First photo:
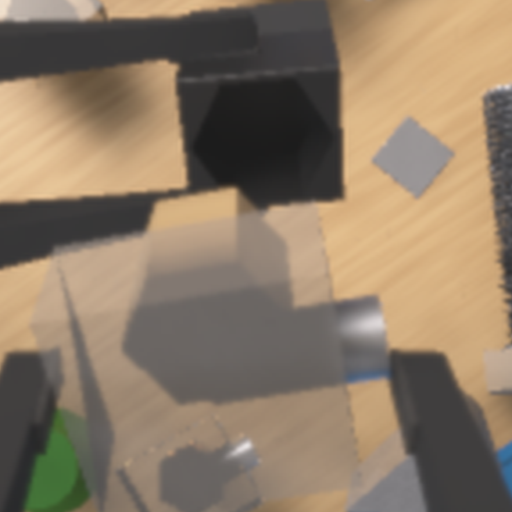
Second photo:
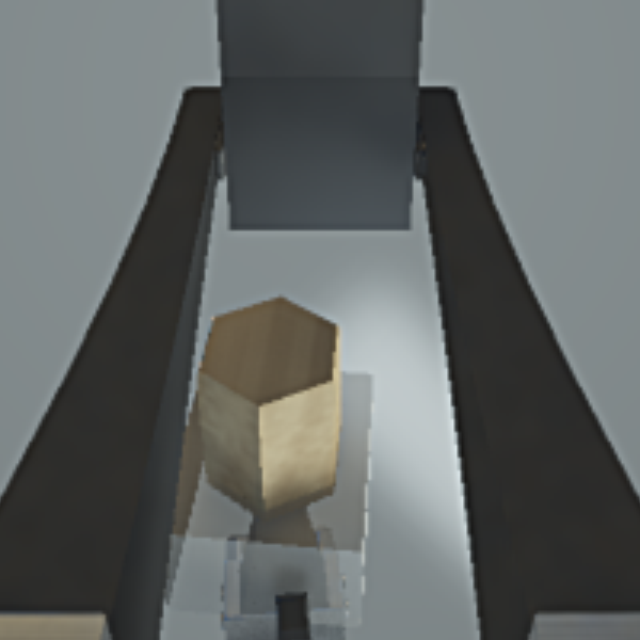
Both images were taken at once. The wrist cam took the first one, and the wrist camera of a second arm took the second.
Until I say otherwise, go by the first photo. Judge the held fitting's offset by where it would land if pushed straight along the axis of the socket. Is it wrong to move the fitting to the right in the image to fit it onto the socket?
No

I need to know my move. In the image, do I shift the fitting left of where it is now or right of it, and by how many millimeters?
Right of it, 9 mm

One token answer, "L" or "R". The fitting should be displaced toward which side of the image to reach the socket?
R

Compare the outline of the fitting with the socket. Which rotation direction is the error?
Counterclockwise

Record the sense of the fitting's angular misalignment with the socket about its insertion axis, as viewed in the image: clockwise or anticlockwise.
anticlockwise

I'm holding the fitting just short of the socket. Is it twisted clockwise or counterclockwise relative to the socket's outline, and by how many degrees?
Counterclockwise, 6 degrees.

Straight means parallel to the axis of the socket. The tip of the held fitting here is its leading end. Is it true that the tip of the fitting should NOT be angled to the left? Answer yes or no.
yes

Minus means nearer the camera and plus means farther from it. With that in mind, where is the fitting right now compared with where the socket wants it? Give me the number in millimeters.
+10 mm

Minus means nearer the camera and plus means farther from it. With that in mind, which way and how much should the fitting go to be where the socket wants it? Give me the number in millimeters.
-10 mm

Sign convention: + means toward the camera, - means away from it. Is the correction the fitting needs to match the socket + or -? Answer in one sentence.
The correction is +.
